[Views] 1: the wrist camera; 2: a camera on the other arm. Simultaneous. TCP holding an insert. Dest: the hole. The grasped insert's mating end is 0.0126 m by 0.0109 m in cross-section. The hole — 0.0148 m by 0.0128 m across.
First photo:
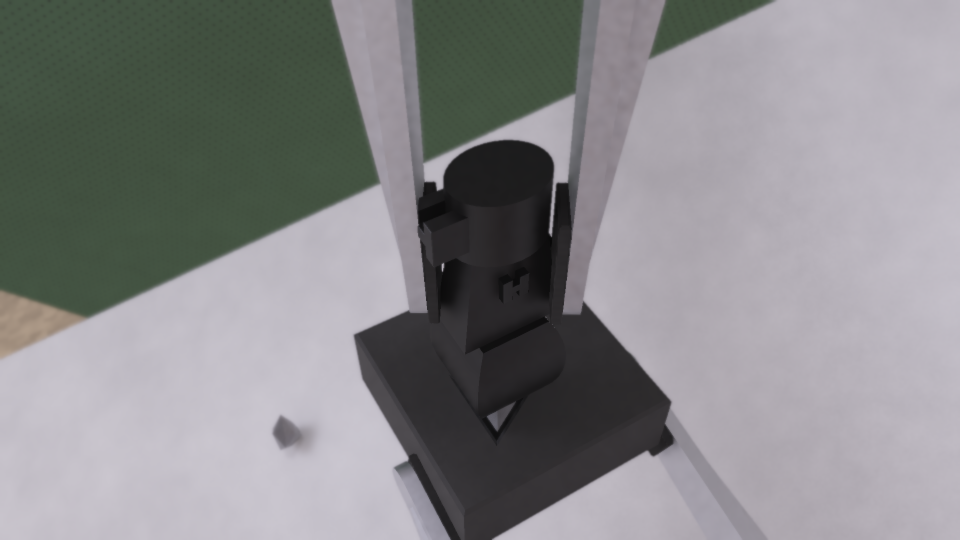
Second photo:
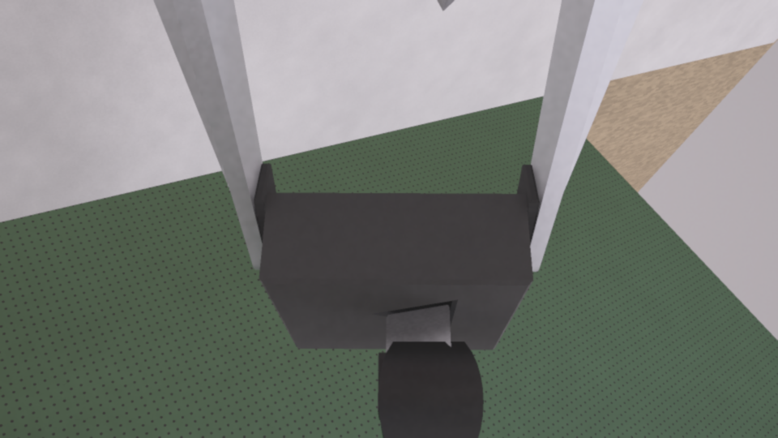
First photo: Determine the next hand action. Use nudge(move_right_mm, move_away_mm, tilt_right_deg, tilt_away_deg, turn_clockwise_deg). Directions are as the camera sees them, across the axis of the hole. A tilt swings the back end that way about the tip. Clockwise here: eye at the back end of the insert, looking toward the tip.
nudge(-0.1, 0.2, 0, 0, 0)

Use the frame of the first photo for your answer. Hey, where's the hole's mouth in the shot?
(495, 397)

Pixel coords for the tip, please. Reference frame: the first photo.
(496, 397)

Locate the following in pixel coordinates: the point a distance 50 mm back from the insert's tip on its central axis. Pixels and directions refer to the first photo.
(498, 195)

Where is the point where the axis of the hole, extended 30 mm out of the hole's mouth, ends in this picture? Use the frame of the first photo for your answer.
(497, 290)

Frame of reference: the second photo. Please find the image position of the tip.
(426, 314)

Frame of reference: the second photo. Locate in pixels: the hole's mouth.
(426, 314)

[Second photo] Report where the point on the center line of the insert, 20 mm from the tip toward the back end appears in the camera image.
(428, 430)

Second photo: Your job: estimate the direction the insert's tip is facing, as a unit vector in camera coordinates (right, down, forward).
[0.00, -0.91, 0.42]

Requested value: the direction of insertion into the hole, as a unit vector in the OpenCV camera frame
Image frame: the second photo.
[0.01, -0.91, 0.42]

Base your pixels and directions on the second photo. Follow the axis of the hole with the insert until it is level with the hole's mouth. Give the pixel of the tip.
(426, 314)

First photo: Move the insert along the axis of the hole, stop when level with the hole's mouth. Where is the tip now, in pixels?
(496, 398)
